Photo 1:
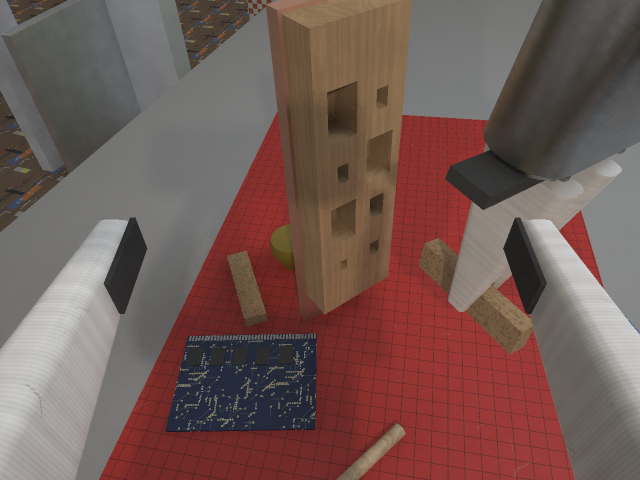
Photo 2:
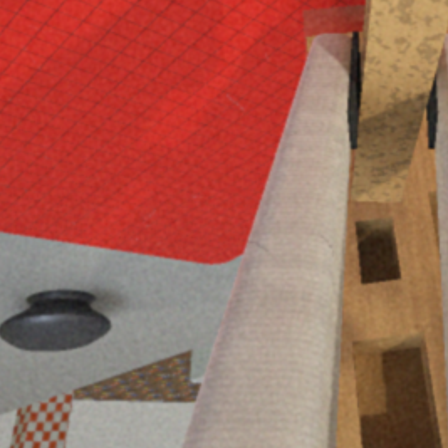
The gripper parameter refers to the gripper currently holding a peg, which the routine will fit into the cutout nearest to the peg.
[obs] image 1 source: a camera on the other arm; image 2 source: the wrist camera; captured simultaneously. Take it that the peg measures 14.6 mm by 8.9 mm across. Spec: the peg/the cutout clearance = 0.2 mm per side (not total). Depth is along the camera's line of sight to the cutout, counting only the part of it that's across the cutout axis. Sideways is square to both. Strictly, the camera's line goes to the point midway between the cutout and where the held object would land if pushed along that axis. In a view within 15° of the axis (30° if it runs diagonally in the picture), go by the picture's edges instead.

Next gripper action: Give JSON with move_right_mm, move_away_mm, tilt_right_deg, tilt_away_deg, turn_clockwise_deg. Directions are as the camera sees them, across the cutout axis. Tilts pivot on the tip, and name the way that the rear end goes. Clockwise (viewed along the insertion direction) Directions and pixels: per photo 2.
{"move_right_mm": 0.1, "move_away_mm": -2.3, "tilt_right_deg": -5, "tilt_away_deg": 0, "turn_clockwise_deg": -8}
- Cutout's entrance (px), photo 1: (376, 206)
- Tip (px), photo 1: (428, 251)
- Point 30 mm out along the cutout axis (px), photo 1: (415, 237)
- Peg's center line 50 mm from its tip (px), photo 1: (504, 322)
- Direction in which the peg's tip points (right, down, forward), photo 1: [-0.52, -0.58, 0.63]
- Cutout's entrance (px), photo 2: (377, 249)
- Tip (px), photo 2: (376, 164)
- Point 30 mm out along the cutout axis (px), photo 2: (377, 197)
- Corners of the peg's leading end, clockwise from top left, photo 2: (353, 128), (399, 131), (400, 202), (350, 200)
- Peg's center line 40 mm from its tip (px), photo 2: (399, 26)
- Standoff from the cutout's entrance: 39.7 mm
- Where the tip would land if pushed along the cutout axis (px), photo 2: (376, 239)
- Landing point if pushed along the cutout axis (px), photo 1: (376, 209)

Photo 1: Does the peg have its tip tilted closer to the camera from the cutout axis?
No

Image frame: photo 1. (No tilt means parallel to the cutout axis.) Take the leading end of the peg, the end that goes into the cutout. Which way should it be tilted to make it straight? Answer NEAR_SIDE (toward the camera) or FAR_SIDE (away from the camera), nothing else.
NEAR_SIDE
